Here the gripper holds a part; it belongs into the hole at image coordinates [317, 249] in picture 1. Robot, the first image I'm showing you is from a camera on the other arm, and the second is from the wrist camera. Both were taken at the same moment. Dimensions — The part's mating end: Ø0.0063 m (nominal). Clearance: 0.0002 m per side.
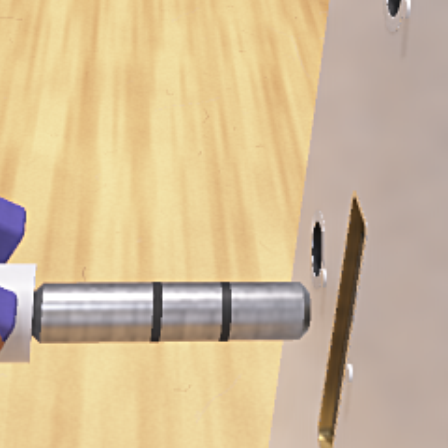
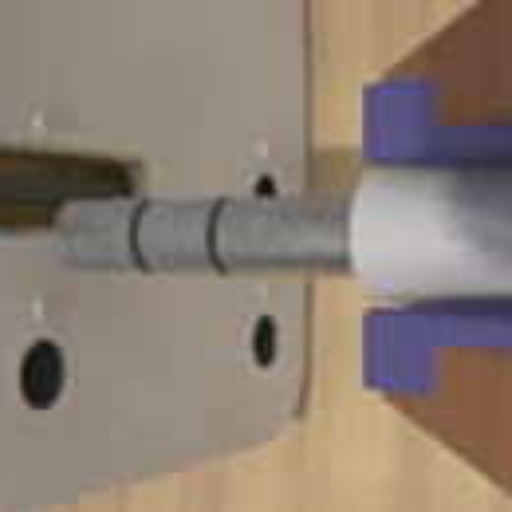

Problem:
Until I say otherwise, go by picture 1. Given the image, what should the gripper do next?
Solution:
Move the part 0.0070 m toward the top of the picture and 0.0107 m further from the camera. Then push it straight in.
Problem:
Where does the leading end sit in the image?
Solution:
(307, 310)
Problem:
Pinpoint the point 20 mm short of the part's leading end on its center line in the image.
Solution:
(127, 312)
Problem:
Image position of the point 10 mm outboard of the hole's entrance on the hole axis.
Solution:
(236, 248)
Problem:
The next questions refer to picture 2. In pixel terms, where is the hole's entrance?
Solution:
(42, 374)
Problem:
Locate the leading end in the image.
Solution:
(67, 236)
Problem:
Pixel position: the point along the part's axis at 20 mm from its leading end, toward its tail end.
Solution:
(263, 236)
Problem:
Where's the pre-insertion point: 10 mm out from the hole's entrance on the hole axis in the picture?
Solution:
(131, 382)
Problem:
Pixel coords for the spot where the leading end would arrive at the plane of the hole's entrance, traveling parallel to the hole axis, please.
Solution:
(39, 236)
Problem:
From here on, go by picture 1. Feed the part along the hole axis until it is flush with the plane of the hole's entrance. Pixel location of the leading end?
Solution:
(334, 310)
